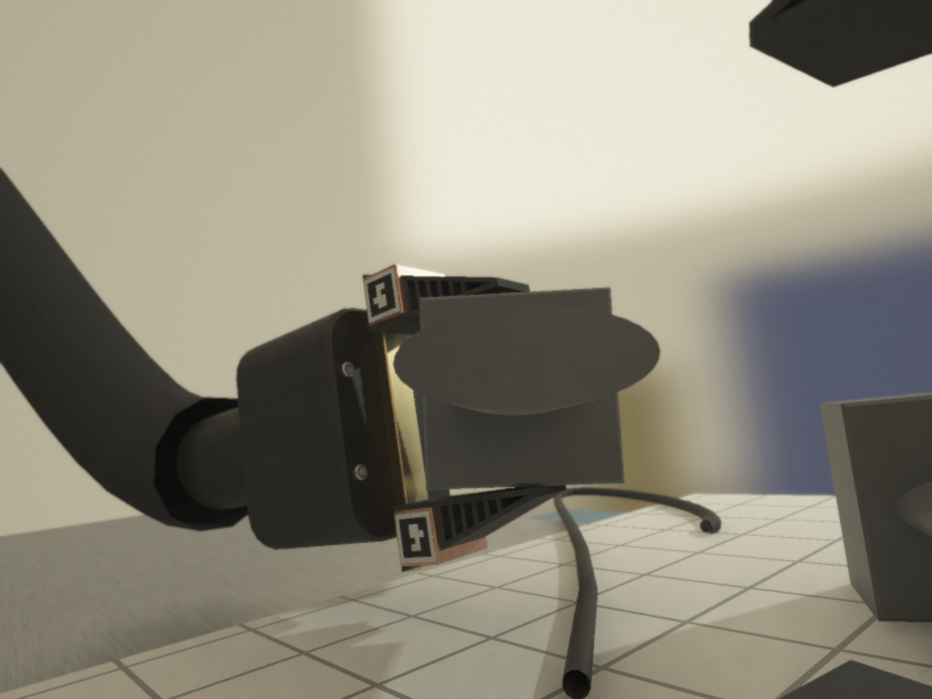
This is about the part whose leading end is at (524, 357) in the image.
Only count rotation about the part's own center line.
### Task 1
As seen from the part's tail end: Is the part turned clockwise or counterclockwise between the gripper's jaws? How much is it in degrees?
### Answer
counterclockwise, 7 deg
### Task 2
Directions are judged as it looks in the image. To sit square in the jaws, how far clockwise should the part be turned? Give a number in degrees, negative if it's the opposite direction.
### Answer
-7
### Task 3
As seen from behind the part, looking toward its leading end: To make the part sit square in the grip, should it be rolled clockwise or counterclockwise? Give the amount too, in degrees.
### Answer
clockwise, 7 deg
